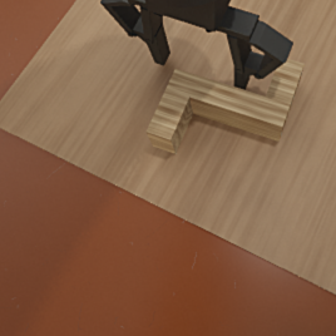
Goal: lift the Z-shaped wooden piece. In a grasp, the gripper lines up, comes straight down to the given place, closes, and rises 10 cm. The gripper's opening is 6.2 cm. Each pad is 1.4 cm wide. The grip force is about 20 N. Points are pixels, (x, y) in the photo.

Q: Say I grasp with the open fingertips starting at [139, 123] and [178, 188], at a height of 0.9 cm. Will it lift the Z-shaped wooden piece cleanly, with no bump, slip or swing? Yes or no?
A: No
